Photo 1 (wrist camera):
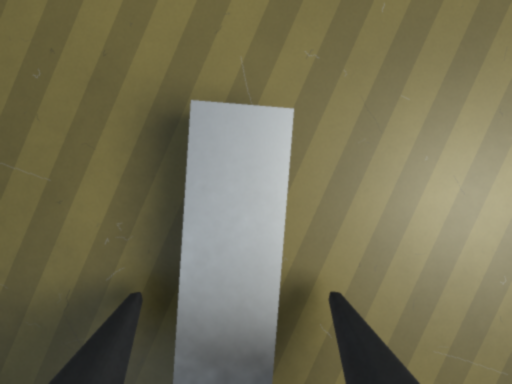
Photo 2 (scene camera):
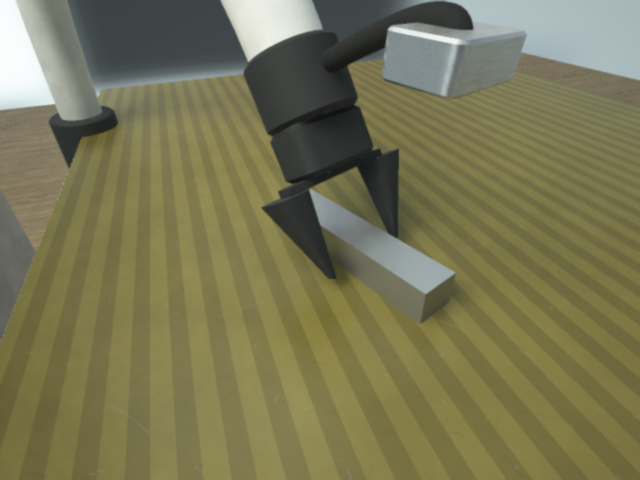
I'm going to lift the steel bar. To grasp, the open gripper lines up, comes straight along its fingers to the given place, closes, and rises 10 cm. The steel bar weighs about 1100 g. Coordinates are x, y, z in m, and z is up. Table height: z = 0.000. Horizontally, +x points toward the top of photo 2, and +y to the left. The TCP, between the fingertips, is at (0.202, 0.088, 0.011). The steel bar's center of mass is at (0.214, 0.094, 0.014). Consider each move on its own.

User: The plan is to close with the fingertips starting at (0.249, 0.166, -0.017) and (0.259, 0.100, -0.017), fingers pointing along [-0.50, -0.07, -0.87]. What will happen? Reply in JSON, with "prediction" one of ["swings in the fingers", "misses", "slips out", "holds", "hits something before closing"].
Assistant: {"prediction": "hits something before closing"}

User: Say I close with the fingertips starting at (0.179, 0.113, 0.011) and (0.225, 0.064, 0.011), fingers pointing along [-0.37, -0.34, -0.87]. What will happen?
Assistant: It's held firmly, and lifts cleanly.

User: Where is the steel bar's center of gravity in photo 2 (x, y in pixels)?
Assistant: (357, 246)
